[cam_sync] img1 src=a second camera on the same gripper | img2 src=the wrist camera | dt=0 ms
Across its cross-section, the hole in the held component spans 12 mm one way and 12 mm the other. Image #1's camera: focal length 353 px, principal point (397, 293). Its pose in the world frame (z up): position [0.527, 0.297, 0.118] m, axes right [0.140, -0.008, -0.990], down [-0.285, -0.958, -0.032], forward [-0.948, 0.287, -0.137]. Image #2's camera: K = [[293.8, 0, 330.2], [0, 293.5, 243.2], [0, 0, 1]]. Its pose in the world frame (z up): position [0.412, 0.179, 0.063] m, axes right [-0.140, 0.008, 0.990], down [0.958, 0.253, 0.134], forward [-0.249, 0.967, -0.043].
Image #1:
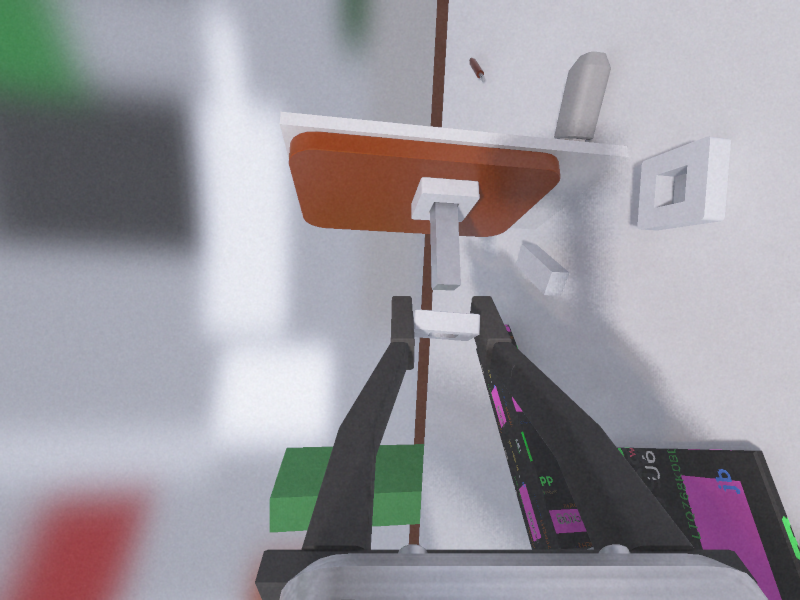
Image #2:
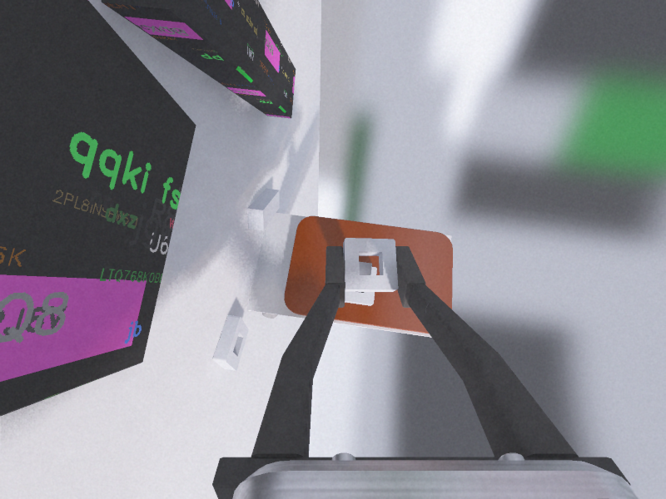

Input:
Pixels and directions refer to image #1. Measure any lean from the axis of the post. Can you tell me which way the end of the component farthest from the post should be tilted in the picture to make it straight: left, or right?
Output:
Right
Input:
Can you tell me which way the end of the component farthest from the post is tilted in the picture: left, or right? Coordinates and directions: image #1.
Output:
Left
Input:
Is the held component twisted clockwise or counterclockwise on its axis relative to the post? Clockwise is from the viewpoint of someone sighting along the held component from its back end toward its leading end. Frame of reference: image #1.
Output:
Counterclockwise
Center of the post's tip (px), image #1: (446, 287)
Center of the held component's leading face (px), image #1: (443, 317)
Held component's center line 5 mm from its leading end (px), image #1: (443, 328)
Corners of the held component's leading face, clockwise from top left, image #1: (414, 309), (480, 314), (467, 324), (412, 320)
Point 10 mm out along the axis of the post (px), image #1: (446, 309)
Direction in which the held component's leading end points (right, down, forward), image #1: [0.08, -0.97, 0.24]
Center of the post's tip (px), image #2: (362, 270)
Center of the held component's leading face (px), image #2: (367, 266)
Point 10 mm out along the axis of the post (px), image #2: (364, 266)
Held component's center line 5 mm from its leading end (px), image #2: (369, 264)
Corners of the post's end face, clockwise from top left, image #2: (354, 260), (372, 263), (370, 281), (351, 278)
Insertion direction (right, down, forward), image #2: [0.00, 0.31, 0.95]
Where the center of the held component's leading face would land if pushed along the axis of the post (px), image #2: (364, 272)
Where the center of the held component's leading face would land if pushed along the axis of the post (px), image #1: (442, 286)
